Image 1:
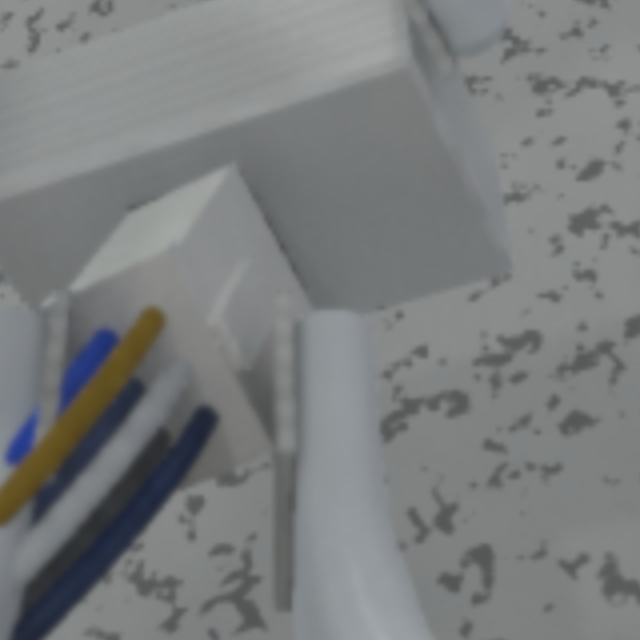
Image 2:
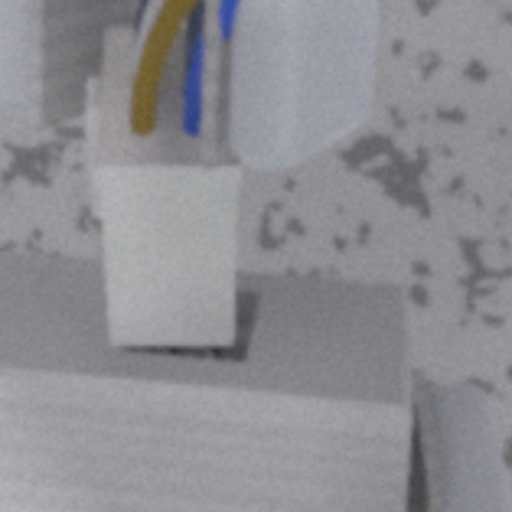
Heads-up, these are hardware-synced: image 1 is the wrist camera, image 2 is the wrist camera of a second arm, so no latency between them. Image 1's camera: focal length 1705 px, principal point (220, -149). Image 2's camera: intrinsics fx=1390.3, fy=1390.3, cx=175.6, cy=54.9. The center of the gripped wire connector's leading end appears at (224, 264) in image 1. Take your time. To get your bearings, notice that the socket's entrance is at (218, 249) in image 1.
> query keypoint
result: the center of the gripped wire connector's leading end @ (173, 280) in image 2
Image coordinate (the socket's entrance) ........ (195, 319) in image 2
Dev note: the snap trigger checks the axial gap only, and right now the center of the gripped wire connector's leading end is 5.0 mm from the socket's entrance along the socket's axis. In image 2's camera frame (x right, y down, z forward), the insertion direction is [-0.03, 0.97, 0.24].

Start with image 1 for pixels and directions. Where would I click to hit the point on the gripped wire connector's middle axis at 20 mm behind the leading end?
(167, 360)
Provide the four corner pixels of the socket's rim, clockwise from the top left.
(125, 207), (240, 170), (309, 290), (198, 323)
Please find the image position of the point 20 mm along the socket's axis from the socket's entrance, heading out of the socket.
(214, 427)
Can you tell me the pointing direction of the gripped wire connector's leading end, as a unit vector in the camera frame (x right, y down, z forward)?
[0.22, -0.14, 0.97]
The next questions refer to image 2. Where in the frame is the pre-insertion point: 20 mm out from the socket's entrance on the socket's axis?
(201, 117)
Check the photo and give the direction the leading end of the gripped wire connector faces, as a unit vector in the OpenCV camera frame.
[0.01, 0.77, 0.64]
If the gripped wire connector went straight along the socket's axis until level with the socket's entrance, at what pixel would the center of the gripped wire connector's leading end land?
(172, 330)
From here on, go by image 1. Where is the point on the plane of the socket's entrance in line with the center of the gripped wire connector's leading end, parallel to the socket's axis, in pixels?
(225, 224)
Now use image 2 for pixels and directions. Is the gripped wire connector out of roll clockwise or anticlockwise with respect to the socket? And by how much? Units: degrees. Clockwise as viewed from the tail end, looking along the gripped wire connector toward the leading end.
anticlockwise, 8 degrees
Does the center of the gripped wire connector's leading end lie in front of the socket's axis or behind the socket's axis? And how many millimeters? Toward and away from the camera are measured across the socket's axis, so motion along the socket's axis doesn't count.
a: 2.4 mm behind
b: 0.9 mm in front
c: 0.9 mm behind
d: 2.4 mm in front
d
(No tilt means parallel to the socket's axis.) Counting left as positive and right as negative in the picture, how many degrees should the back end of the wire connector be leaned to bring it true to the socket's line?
-2°
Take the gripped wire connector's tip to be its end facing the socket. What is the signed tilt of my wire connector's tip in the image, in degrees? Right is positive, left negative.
2°
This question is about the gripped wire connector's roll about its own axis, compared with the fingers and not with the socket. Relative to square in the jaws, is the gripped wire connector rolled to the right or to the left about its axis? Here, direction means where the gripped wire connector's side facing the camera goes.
right
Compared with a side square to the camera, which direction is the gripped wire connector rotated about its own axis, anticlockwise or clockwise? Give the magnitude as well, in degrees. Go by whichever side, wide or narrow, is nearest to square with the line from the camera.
clockwise, 2 degrees
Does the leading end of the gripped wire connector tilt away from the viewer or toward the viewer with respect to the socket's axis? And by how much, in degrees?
away, 26 degrees
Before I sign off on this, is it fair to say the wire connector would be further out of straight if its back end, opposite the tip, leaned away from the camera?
No
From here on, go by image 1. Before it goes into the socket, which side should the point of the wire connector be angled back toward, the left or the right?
It should be angled back toward the left.
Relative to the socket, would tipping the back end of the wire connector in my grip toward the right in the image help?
Yes
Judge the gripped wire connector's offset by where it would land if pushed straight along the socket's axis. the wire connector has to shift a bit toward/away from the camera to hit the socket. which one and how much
away, 3.2 mm
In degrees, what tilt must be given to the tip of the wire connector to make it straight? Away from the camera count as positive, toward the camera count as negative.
-23°
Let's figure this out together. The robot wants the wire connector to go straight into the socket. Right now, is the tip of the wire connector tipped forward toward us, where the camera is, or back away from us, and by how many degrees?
Back away from us, 23 degrees.
